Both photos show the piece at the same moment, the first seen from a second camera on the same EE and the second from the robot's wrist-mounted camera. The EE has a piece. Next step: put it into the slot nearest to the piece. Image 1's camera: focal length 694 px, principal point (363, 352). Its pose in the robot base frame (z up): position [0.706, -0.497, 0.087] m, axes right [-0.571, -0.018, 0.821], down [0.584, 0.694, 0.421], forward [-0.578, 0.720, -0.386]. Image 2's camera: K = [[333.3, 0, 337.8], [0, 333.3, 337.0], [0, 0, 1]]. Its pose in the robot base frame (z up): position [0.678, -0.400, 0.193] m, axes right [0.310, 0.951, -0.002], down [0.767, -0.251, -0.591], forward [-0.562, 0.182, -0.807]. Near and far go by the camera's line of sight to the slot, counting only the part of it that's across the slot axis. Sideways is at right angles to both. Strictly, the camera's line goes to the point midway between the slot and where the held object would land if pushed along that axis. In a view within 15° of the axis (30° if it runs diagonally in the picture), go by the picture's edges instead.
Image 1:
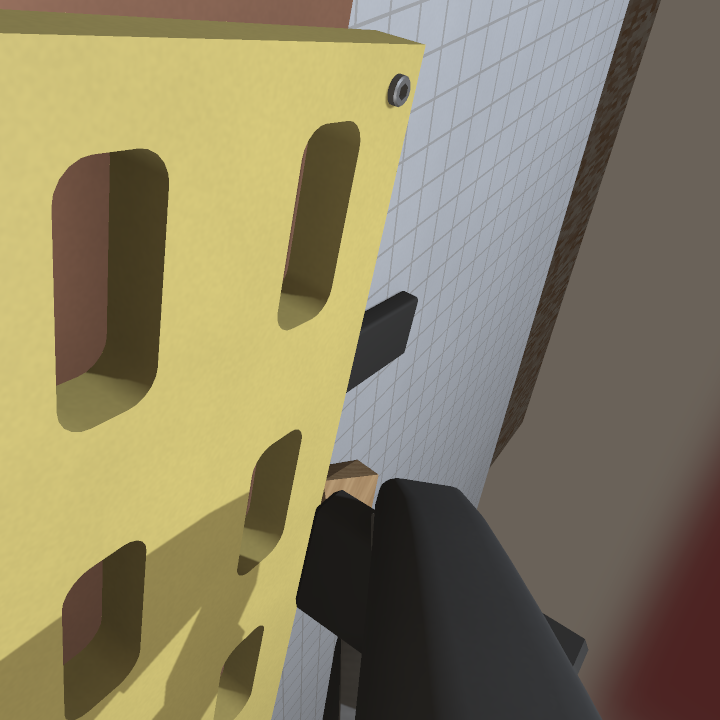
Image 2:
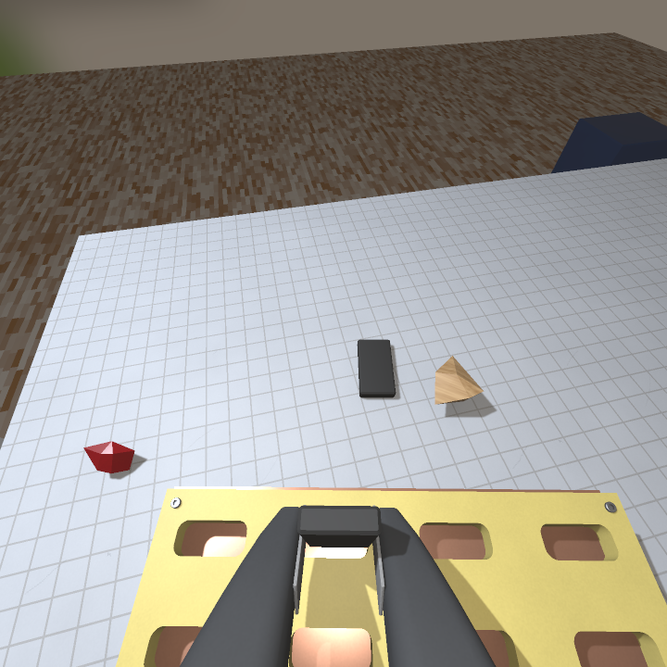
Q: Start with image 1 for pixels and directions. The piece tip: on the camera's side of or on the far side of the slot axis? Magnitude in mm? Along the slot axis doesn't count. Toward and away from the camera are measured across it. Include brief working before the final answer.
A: Leading end at (314, 547), slot at (269, 504)
Gap along the axis ≈ 9.8 mm
Pushed straight in, it lands at (267, 515)
Its miss has a component of 4.5 px away from the camera
Scale that way ≈ 2.38 px/mm
Offset = 4.5 / 2.38 = 1.9 mm
So: far side, 1.9 mm
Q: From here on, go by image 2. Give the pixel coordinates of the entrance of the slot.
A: (332, 539)
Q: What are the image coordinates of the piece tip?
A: (339, 536)
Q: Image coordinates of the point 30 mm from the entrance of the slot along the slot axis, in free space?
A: (331, 529)
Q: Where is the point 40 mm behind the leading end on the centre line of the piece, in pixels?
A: (339, 520)
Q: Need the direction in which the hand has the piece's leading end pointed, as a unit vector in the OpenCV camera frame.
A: [0.00, 0.59, 0.81]
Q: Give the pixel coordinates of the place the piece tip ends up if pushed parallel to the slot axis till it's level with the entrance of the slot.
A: (339, 539)
